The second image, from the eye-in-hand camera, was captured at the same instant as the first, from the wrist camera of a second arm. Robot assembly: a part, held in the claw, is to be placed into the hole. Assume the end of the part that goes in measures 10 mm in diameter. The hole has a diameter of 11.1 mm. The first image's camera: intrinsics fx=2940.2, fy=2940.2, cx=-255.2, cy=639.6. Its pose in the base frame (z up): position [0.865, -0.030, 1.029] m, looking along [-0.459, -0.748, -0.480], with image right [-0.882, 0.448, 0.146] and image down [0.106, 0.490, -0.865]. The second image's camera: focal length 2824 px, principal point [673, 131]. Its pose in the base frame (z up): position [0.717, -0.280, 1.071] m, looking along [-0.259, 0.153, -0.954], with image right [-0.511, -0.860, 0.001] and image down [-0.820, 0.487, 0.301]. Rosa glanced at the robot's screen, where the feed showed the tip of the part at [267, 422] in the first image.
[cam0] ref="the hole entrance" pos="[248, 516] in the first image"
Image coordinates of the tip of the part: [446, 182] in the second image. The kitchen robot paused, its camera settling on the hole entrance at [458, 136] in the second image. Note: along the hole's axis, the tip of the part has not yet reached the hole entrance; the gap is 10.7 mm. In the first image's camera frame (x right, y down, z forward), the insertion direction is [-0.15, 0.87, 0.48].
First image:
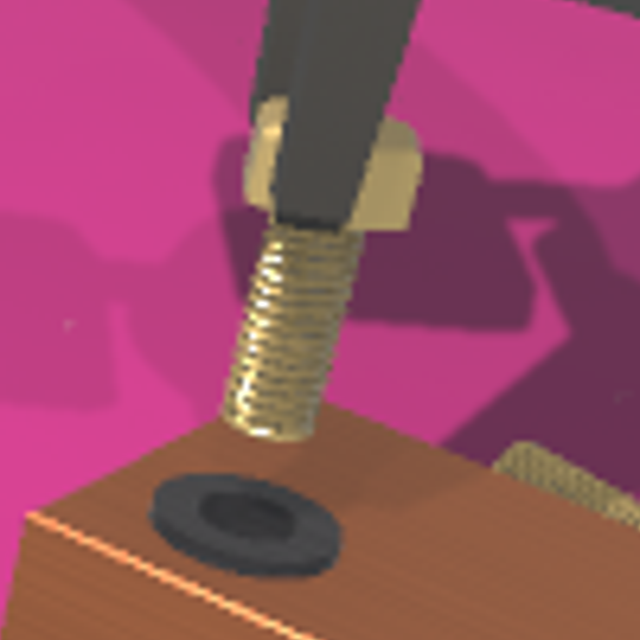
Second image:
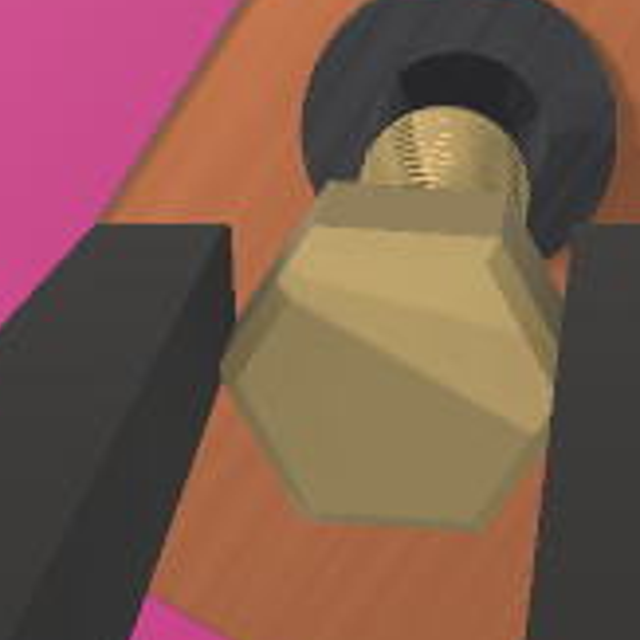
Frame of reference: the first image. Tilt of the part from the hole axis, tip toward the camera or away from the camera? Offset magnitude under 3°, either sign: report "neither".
neither
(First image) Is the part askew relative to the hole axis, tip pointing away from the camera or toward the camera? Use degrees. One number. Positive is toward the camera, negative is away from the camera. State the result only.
0.1
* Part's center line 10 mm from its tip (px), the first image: [289, 332]
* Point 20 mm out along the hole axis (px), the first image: [293, 339]
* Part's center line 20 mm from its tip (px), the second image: [418, 302]
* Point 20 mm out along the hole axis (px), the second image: [433, 243]
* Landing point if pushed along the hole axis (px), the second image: [458, 128]
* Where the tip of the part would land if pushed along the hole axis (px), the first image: [243, 515]
